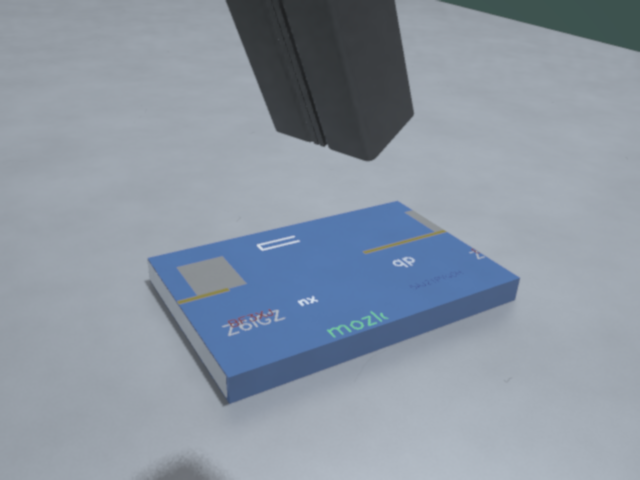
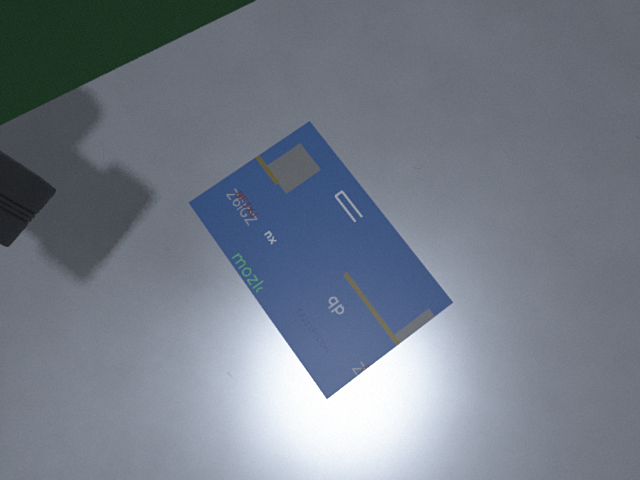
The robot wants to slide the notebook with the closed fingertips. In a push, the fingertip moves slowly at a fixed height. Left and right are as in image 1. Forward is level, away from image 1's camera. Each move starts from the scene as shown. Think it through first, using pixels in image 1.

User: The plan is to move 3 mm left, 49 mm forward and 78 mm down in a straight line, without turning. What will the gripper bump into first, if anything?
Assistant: Path of the gripper's tip: [342, 121] to [315, 297]
Height above the table: 115 mm to 37 mm
Nothing is in the way.
Answer: Nothing

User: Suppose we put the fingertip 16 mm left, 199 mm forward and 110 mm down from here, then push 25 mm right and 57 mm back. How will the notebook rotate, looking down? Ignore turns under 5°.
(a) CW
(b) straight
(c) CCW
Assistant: Center of mass: [332, 279]
Path: [293, 198] to [339, 247]
Looking along the push, its line passes 16 mm left of the center of mass.
Pushing on the left turns it clockwise.
Answer: a

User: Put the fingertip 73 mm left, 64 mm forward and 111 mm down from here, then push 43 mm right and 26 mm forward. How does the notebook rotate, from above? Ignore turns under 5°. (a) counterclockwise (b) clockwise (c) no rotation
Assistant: Center of mass: [332, 279]
Path: [132, 339] to [251, 305]
The line of the push goes through the center of mass.
That leaves almost no lever to turn it.
Answer: c

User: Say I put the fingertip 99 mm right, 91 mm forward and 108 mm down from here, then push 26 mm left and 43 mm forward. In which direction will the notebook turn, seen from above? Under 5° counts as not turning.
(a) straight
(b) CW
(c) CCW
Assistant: Center of mass: [332, 279]
Path: [550, 310] to [469, 257]
Looking along the push, its line passes 70 mm right of the center of mass.
Pushing on the right turns it counterclockwise.
Answer: c

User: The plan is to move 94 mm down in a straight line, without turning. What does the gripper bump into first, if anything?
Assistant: Path of the gripper's tip: [342, 121] to [323, 439]
Height above the table: 115 mm to 21 mm
Nothing is in the way.
Answer: Nothing
